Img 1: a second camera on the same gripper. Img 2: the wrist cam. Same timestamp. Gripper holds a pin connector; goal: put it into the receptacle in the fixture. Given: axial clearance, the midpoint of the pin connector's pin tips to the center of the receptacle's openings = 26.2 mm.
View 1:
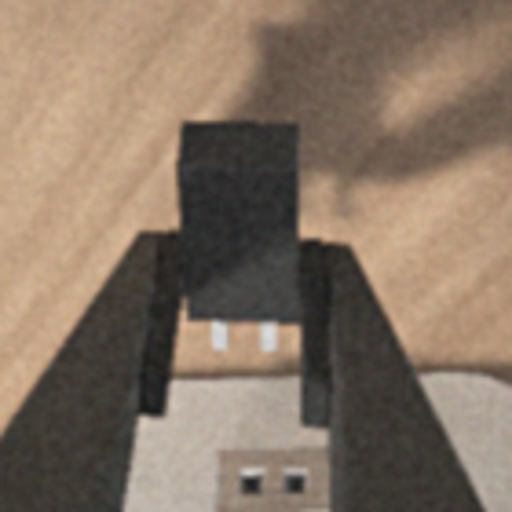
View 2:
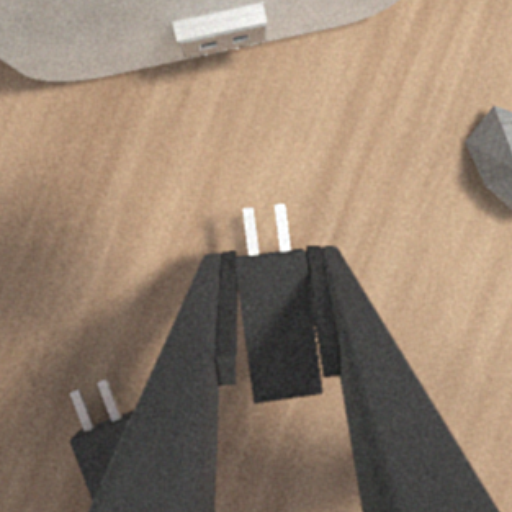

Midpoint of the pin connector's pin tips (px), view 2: (263, 206)
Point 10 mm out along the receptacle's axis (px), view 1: (263, 434)
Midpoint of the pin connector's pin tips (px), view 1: (245, 343)
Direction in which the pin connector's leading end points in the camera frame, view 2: [-0.12, -0.99, -0.07]

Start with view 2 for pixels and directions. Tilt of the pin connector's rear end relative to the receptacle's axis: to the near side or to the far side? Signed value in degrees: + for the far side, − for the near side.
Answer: 1
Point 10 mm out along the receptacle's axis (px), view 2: (239, 105)

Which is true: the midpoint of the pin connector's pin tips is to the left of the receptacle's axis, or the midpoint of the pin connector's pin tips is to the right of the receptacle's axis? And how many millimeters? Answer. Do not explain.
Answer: 0.0 mm

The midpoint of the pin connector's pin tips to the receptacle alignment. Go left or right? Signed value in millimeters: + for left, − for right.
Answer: 0.0
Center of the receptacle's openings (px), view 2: (224, 42)
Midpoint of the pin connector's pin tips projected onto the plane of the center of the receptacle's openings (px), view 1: (273, 476)
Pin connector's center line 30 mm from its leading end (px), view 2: (287, 390)
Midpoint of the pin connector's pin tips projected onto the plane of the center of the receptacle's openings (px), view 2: (225, 43)
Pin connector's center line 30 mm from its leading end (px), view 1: (238, 149)

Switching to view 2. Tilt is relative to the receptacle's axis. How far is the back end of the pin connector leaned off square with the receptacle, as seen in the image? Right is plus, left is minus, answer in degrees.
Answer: -6°

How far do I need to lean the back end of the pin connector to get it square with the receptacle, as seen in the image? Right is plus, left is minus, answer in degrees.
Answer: 6°
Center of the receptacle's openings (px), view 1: (273, 482)

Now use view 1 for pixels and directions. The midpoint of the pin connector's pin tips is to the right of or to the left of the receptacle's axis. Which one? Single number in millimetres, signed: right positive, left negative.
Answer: 0.2

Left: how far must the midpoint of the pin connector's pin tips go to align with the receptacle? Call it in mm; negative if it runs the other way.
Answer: 0.2
